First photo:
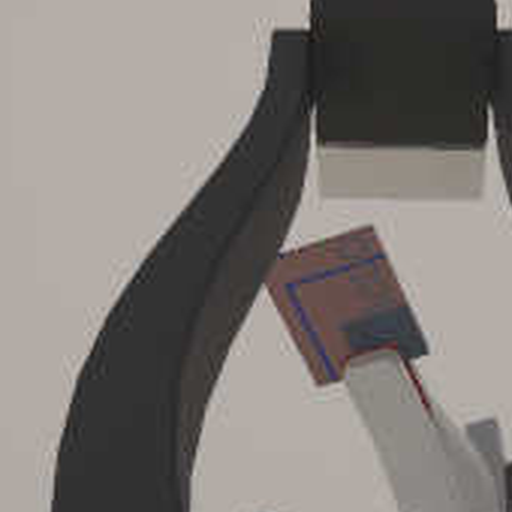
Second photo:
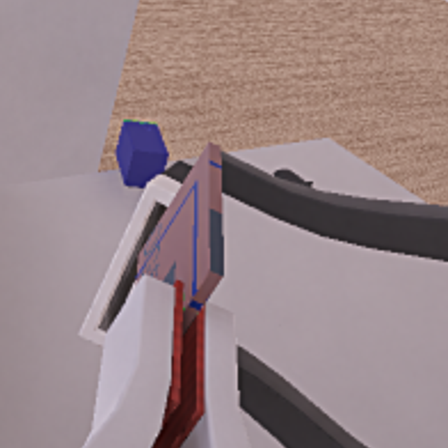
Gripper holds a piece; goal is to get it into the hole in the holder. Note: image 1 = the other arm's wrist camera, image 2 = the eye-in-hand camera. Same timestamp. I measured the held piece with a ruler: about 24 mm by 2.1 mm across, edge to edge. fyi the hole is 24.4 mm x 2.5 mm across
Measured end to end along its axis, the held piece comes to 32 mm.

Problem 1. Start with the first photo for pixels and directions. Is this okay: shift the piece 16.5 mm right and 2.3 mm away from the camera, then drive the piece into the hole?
No. Swing the piece's tail end 20.1° left and 17.2° away from the camera, pivoting on its leading end. Roll it 5.0° counterclockwise, as seen from its tail end. Then make that move, and guide it straight in.
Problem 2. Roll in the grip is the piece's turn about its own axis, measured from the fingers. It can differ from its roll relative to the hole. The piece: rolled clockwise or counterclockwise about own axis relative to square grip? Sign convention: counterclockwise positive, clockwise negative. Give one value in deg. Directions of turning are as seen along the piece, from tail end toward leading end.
0.0
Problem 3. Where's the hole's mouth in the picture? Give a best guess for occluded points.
[400, 185]
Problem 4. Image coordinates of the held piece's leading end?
[313, 245]
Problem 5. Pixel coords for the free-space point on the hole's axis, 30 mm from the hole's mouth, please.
[399, 284]
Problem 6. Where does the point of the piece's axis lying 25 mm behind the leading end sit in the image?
[361, 342]
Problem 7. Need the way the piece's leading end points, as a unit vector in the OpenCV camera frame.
[-0.36, -0.83, -0.44]
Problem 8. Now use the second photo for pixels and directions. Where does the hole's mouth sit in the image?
[132, 268]
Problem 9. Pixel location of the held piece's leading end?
[178, 201]
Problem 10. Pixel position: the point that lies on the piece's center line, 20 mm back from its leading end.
[175, 280]
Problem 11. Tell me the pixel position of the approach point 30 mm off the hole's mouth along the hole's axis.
[97, 311]
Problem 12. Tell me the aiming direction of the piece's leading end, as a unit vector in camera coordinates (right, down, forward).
[-0.02, -0.39, 0.92]
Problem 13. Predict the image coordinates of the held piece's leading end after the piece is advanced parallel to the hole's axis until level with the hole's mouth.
[188, 190]
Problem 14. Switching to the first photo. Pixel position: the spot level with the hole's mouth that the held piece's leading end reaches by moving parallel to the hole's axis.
[310, 196]
